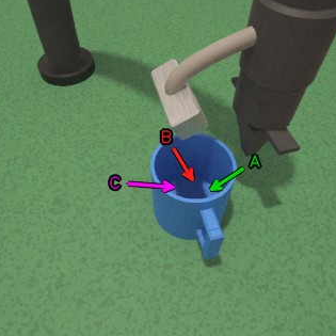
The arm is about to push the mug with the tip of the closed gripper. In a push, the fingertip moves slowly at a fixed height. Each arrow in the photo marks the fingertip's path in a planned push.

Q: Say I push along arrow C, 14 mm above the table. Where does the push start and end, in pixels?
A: From (129, 183) to (172, 187)

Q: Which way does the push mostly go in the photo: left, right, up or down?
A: right

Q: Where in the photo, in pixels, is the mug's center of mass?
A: (192, 194)

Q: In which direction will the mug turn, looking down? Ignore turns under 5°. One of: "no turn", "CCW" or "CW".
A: CW
